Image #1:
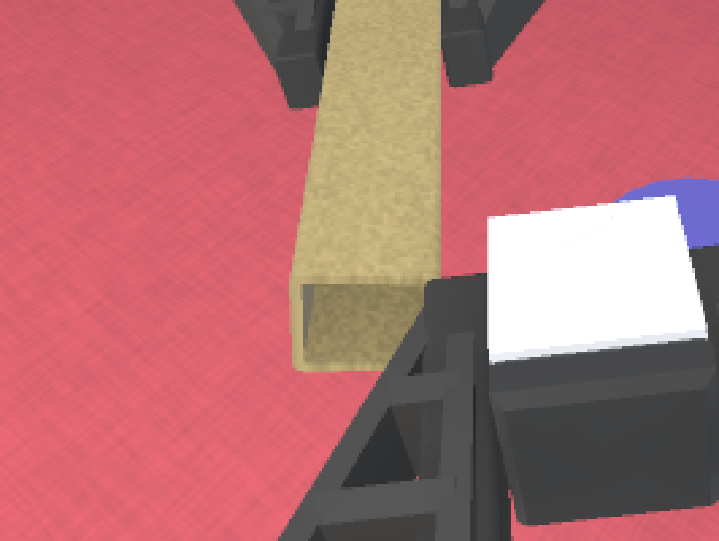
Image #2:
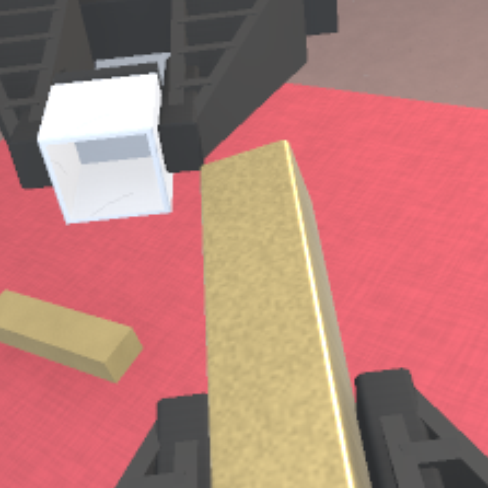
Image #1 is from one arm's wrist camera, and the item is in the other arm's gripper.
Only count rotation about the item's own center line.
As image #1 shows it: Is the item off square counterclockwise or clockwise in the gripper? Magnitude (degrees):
Clockwise, 13°

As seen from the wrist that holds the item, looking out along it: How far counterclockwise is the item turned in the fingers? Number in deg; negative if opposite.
13

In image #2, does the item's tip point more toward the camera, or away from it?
Away

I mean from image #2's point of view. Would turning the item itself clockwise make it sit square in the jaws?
Yes
